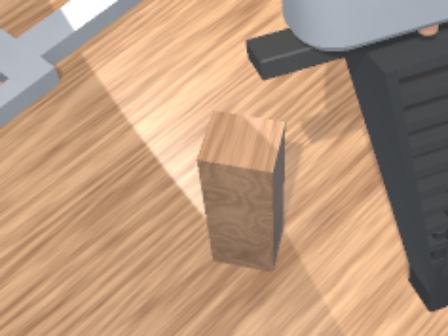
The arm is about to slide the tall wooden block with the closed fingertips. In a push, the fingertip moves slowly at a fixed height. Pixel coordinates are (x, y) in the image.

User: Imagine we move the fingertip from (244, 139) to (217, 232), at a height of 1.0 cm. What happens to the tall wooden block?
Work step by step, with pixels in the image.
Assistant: In the image, it goes mostly down.
The center of mass is at (245, 198). Projected to the push's height, it's at (247, 233).
The push's line passes left of the center of mass.
Pushing down, left of the center of mass, turns it counterclockwise.
Answer: It slides, and turns counterclockwise by about 55° (seen from above).
